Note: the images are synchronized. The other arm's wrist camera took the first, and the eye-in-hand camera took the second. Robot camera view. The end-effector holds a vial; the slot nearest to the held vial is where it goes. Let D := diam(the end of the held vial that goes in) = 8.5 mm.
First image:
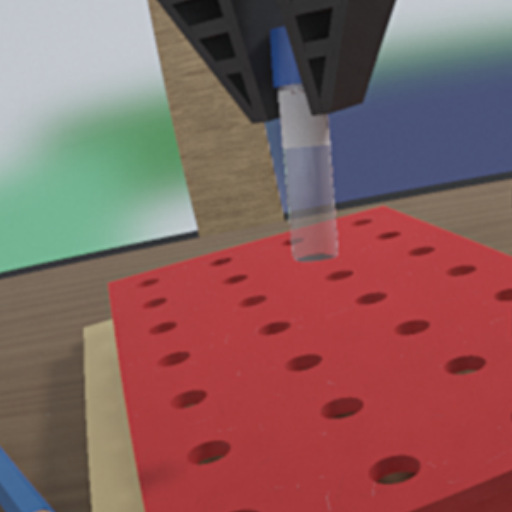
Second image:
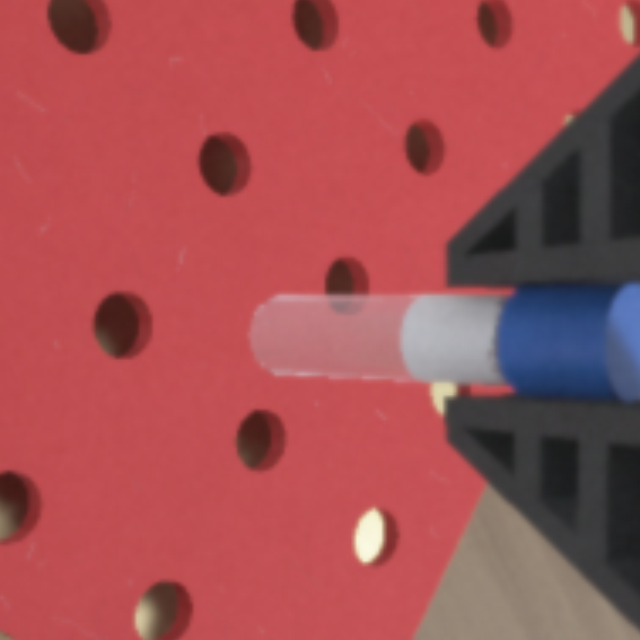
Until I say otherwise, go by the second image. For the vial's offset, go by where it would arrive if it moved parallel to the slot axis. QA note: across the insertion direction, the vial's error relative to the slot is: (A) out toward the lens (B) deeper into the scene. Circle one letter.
B

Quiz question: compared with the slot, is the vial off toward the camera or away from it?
Away from it

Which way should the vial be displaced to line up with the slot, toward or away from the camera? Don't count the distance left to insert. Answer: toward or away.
toward

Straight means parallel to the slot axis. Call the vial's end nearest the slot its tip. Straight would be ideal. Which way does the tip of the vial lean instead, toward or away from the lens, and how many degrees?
Toward the lens, 10°

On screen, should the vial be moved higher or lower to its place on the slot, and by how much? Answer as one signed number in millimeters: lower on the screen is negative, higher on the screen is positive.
+1 mm

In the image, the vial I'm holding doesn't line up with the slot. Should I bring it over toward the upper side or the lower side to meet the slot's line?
upper

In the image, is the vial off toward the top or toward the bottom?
Bottom
